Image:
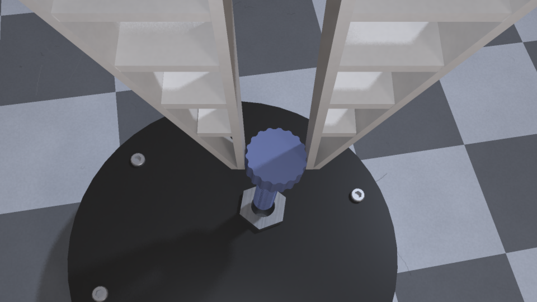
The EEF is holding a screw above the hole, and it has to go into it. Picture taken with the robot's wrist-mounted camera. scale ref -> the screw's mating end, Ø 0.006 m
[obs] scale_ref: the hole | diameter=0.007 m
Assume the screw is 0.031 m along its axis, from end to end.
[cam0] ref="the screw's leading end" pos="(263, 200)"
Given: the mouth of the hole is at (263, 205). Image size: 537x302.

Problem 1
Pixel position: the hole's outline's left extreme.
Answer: (251, 203)
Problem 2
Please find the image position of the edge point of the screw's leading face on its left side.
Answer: (253, 198)
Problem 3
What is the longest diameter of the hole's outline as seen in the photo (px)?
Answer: 24 px
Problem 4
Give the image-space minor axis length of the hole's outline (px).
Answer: 23 px
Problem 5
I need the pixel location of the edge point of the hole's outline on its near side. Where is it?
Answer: (261, 216)
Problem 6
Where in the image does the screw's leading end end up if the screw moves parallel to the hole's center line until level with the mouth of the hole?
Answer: (262, 205)
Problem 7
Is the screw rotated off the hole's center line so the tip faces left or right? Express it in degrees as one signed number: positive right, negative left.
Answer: -2
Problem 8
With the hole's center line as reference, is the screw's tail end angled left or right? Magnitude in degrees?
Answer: right, 2 degrees
